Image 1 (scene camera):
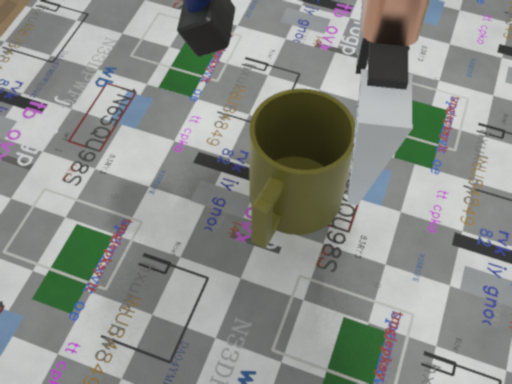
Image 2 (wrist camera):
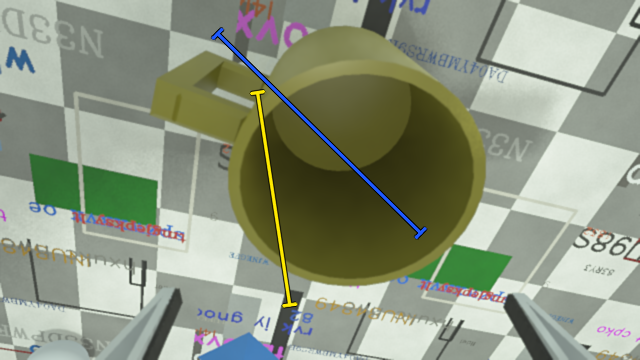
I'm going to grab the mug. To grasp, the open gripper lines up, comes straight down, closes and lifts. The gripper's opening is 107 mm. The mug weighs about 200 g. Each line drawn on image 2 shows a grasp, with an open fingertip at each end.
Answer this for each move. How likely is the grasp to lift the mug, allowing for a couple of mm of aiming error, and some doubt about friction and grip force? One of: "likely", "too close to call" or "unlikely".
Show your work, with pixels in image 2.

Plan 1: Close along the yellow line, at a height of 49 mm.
Open fingertips: (257, 92) and (289, 304)
Way in: a finger hits the mug at (247, 125).
Answer: unlikely
